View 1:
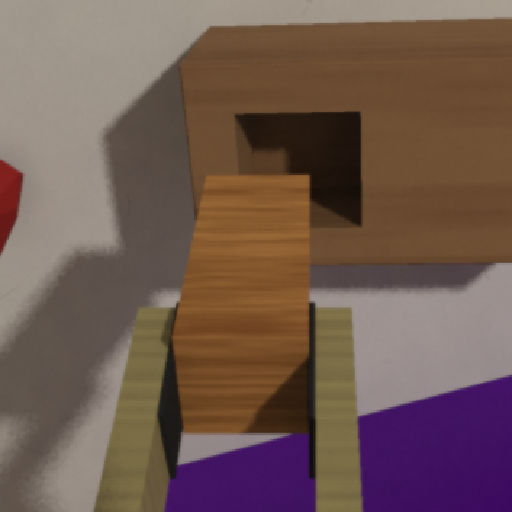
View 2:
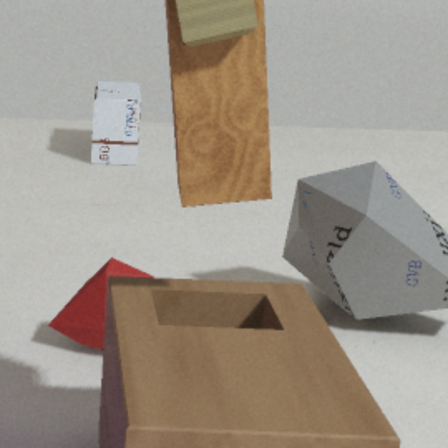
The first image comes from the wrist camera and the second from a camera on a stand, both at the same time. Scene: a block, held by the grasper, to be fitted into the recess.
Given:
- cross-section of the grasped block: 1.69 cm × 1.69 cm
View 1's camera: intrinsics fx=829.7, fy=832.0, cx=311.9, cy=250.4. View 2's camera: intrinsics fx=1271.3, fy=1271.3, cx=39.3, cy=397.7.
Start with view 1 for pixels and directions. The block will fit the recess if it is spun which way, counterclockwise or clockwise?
counterclockwise
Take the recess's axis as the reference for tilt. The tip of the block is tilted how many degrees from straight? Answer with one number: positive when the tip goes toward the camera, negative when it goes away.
+8°
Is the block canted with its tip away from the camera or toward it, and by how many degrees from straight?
Tip toward the camera, 8°
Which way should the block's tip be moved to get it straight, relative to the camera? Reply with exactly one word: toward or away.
away
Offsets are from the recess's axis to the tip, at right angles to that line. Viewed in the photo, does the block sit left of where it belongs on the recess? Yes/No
Yes
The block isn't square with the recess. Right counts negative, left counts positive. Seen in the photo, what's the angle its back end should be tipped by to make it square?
4°
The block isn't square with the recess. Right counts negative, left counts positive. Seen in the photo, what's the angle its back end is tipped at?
-4°
